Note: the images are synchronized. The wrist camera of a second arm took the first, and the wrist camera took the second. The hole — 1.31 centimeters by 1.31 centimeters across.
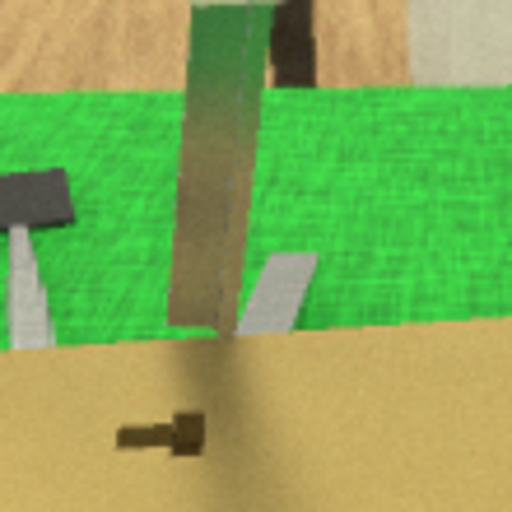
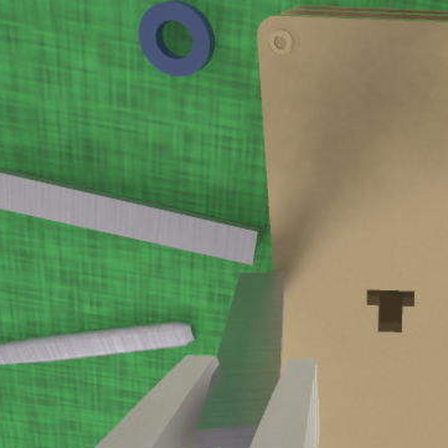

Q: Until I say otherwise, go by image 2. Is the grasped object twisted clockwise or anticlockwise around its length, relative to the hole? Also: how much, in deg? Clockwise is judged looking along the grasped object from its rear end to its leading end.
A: 0°
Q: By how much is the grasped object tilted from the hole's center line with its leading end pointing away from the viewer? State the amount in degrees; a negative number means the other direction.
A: 12
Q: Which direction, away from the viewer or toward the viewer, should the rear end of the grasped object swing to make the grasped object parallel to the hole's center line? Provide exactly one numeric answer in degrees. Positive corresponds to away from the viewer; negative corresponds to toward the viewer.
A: 12
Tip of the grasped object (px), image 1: (200, 319)
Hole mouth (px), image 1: (160, 435)
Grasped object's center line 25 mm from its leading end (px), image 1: (213, 193)
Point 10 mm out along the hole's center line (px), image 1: (153, 377)
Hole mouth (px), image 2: (390, 311)
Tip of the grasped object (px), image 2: (263, 292)
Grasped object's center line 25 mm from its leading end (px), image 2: (258, 324)
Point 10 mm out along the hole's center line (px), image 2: (388, 329)
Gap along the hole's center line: 2.1 mm
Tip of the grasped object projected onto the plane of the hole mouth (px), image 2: (265, 289)
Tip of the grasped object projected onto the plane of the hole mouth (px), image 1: (201, 330)
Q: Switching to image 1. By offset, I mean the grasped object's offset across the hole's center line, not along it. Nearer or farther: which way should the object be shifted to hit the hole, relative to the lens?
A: Nearer
